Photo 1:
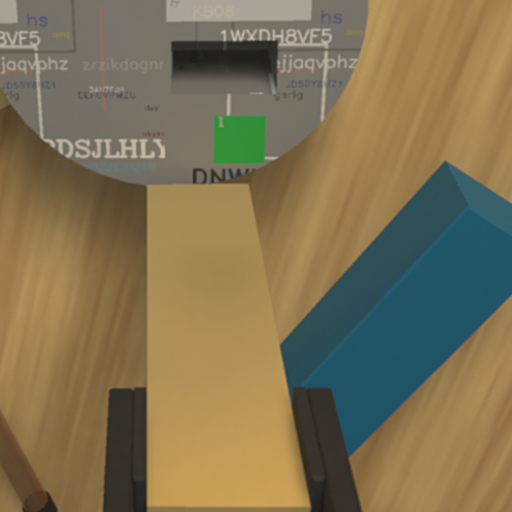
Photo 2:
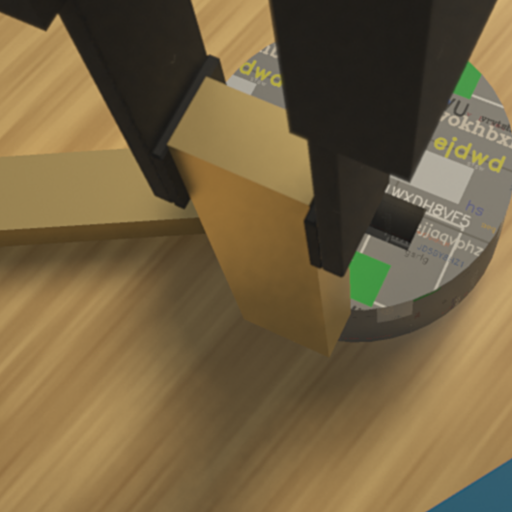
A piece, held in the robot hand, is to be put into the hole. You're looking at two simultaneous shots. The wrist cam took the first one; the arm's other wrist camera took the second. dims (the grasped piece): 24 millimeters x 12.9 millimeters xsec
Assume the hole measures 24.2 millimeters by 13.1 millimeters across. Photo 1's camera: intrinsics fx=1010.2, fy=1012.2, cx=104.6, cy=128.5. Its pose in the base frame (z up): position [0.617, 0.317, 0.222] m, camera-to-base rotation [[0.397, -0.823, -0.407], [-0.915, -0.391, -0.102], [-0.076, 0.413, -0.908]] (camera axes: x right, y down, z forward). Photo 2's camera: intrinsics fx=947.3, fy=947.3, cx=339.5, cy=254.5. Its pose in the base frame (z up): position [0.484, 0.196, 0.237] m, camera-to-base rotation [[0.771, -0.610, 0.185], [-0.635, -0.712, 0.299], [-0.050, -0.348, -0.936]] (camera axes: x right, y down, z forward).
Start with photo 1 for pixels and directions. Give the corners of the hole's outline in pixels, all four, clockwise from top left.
(171, 41), (278, 40), (276, 93), (171, 94)
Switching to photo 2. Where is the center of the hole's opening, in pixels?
(375, 212)
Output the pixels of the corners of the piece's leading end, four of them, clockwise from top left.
(266, 275), (350, 312), (329, 357), (243, 319)
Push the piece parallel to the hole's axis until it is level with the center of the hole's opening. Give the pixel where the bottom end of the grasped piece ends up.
(298, 319)
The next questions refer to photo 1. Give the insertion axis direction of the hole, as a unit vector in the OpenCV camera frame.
[0.08, -0.41, 0.91]
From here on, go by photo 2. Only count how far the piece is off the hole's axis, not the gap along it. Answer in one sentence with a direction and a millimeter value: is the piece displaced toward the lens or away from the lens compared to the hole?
It is displaced 26.0 mm toward the lens.
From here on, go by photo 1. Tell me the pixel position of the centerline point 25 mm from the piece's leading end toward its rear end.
(202, 263)
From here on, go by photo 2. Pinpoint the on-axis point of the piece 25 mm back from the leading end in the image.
(290, 286)
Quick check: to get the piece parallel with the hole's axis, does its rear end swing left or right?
left
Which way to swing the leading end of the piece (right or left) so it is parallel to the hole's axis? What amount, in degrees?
right, 2 deg
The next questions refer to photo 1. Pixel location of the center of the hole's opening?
(224, 67)
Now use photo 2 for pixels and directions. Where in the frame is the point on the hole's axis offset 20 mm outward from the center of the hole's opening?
(374, 181)
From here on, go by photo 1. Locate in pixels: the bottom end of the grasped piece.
(197, 207)
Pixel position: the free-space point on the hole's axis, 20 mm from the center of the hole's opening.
(227, 101)
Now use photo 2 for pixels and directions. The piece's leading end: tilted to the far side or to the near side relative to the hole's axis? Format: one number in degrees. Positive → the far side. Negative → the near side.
2
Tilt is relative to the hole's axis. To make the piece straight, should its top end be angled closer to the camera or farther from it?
It should be angled farther from the camera.
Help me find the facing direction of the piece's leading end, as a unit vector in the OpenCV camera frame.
[0.02, 0.33, 0.94]
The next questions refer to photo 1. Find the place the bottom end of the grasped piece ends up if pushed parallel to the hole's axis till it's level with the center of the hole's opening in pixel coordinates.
(197, 202)
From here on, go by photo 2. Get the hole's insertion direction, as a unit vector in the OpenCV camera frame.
[0.05, 0.35, 0.94]
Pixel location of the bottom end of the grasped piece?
(297, 315)
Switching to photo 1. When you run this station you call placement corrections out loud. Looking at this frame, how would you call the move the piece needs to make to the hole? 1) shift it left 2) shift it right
2
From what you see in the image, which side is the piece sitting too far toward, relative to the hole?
The left
